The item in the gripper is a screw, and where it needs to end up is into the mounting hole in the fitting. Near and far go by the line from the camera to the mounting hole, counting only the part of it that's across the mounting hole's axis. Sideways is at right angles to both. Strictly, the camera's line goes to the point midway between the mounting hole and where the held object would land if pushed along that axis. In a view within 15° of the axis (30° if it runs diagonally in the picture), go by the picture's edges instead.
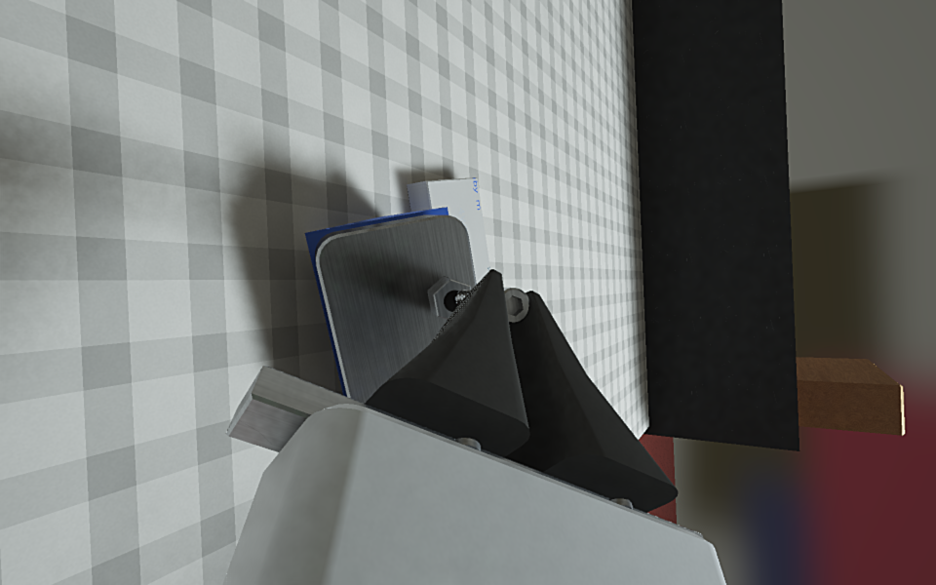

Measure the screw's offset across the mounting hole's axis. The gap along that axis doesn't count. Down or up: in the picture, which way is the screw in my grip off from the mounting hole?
up

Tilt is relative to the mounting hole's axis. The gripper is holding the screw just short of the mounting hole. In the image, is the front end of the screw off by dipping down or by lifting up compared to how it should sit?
down

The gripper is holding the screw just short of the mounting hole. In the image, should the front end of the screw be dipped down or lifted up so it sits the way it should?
up

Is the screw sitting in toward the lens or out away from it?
out

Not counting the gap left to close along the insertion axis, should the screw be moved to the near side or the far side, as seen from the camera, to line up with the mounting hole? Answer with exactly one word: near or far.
near

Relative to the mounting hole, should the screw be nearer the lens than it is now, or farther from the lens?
Nearer
